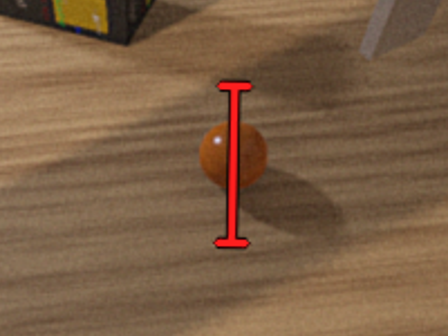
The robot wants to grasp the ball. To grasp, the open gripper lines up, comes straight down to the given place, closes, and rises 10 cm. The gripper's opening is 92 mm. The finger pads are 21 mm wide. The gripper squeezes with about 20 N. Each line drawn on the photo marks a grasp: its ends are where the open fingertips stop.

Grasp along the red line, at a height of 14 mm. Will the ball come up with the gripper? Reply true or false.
true
